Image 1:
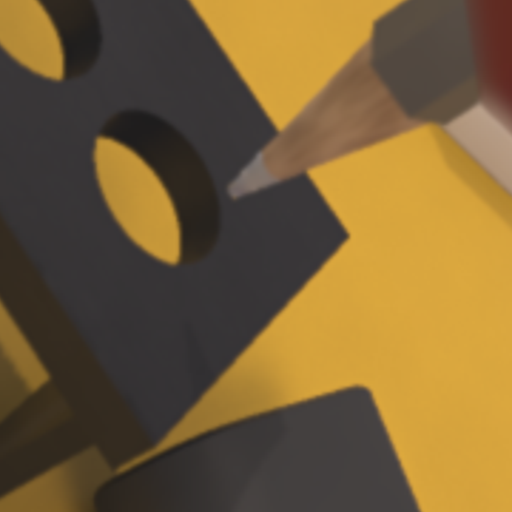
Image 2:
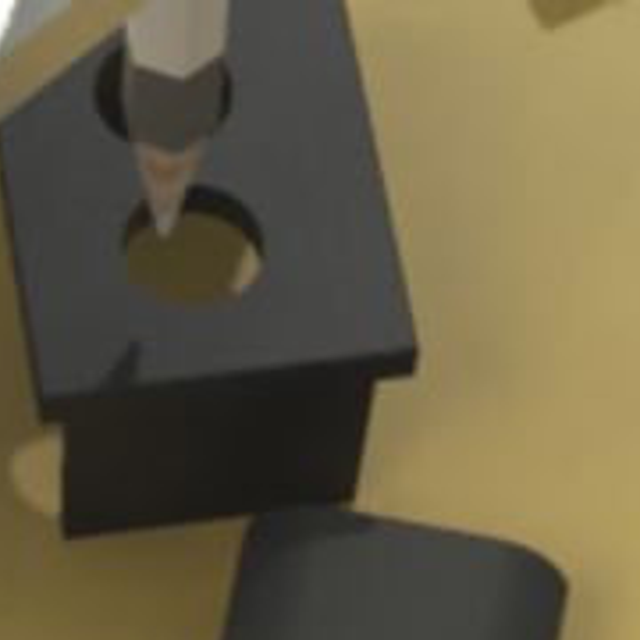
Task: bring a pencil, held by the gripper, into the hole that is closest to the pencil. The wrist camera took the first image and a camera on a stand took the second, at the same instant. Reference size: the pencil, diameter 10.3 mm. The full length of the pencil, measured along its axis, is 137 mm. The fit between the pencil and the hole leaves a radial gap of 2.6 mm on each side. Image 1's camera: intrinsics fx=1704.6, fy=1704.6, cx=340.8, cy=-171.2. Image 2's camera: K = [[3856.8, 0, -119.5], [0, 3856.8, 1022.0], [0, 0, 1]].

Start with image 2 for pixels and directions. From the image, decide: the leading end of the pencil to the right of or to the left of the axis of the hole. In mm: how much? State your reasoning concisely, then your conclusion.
Leading end at (163, 232), hole at (192, 245)
Gap along the axis ≈ 9.3 mm
Pushed straight in, it lands at (160, 279)
Its miss has a component of 29.5 px left
Scale that way ≈ 9.2 px/mm
Offset = 29.5 / 9.2 = 3.2 mm
Answer: 3.2 mm left
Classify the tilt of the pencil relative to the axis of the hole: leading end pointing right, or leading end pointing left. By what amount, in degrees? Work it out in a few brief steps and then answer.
Leading end at (163, 232)
30 mm back along its center line: (173, 59)
If it were straight, that would be at (176, 64)
The difference has a component of 3.5 px left
At about 10.09 px/mm, that's 3.5 / 10.09 = 0.3 mm
Its tail end leans asin(0.3 / 30) = 1° that way, so its leading end points right
Answer: 1° right
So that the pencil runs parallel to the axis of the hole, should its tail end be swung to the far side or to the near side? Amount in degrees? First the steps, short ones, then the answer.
Leading end at (163, 232)
30 mm back along its center line: (173, 59)
If it were straight, that would be at (176, 64)
The difference has a component of 4.4 px to the far side
At about 8.48 px/mm, that's 4.4 / 8.48 = 0.5 mm
Its tail end leans asin(0.5 / 30) = 1° that way, so its leading end points to the near side
Answer: 1° to the near side
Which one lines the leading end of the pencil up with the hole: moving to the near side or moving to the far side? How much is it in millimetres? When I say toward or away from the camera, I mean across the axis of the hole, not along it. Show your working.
Image 2: leading end at (163, 232), hole at (192, 245)
Image 1: leading end at (232, 191), hole at (159, 185)
Let g be the gap along the axis, d the offset away from image 2's camera, and s the offset to the right in image 2
s ≈ -3.2 mm
In image 2 it looks 1.2 mm out along the axis: 0.54 g + 0.84 d + 0.01 s = 1.2
In image 1 it looks 5.0 mm out along the axis: 0.8 g + 0.1 d + 0.59 s = 5.0
Solving: g = 9.2 mm, d = -4.4 mm
Answer: 4.4 mm to the far side
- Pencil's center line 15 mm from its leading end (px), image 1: (355, 109)
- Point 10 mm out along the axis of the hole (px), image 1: (235, 135)
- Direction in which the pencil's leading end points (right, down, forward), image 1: [-0.71, 0.55, 0.44]
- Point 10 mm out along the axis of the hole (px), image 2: (197, 193)
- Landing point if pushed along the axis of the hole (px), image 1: (160, 237)
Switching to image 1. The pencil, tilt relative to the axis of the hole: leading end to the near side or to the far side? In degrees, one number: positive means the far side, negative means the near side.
1
